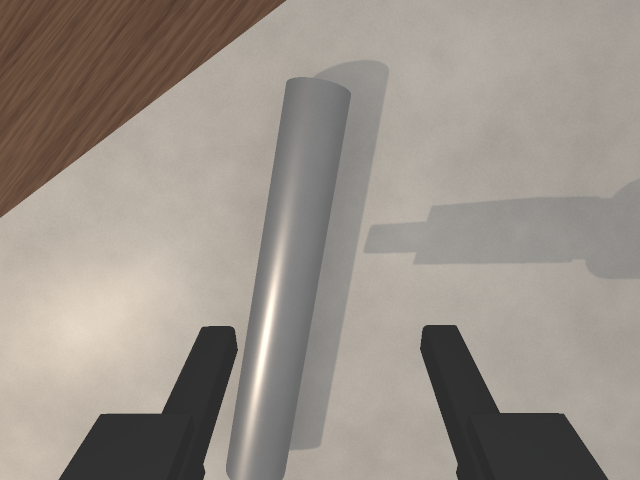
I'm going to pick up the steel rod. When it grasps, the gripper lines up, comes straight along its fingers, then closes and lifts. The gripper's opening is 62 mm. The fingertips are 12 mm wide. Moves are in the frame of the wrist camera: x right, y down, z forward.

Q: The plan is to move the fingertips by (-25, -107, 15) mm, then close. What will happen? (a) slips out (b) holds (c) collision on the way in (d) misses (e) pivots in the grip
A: d

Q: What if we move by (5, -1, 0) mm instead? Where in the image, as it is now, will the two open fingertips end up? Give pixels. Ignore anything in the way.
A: (252, 333) and (435, 332)

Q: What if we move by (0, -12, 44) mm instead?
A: (258, 287) and (394, 286)
